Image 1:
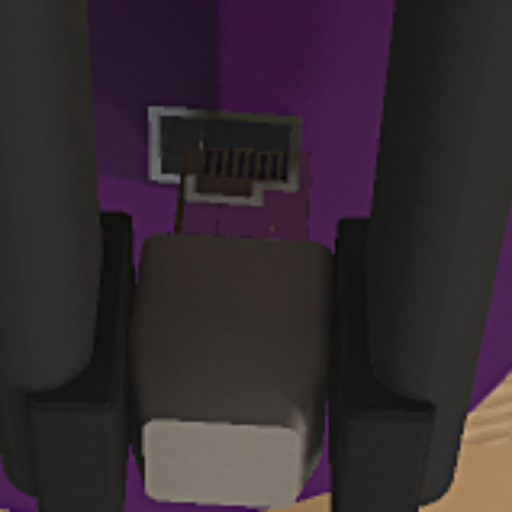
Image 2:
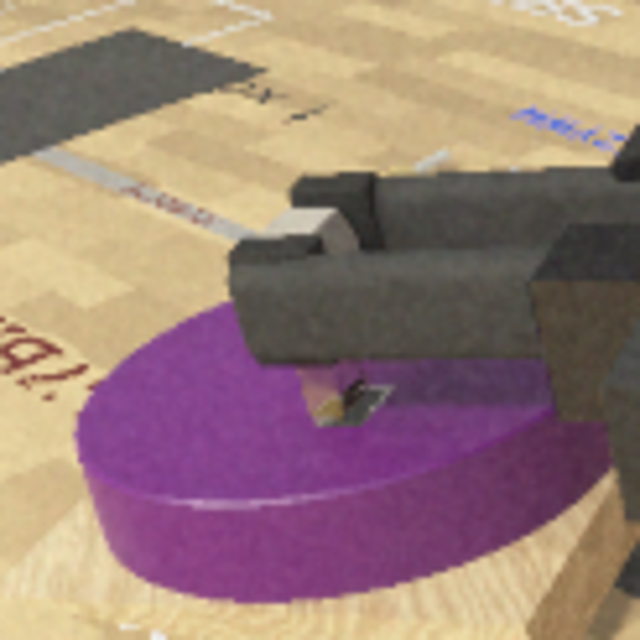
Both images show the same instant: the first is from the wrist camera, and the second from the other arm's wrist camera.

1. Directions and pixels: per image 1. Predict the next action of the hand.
Move the held plug 2.4 mm left and 0.9 mm towards the camera. Then guide it straight in.
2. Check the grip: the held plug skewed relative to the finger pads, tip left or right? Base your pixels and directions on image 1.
right
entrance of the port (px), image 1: x=224, y=149
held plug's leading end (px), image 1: x=247, y=175
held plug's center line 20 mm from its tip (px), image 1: x=233, y=332
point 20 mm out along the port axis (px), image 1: x=202, y=303
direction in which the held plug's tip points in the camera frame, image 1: [0.07, -0.76, 0.64]
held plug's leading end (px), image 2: x=340, y=402
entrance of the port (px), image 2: x=354, y=407
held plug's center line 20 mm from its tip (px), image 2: x=315, y=299
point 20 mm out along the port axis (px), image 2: x=330, y=304
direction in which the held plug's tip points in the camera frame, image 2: [0.19, 0.82, 0.54]
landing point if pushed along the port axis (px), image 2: x=343, y=413
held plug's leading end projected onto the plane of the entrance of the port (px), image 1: x=249, y=160
